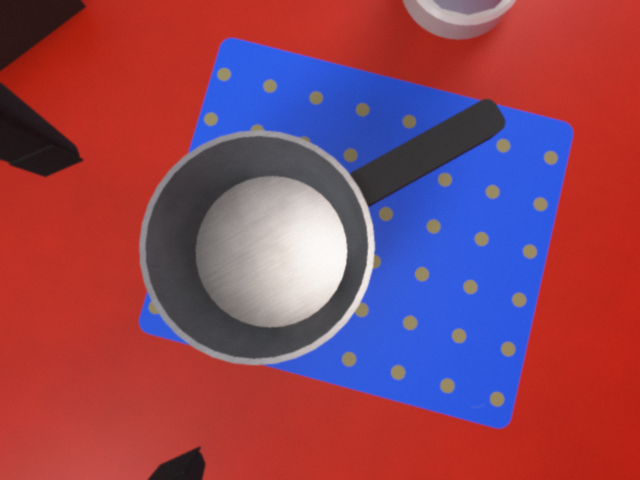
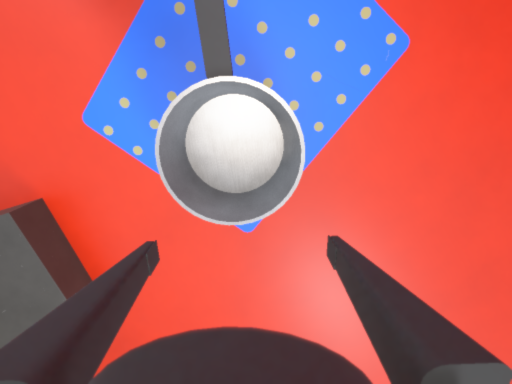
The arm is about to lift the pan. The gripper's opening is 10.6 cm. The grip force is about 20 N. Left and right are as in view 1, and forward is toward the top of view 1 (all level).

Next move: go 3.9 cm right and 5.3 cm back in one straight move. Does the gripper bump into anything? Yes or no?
No
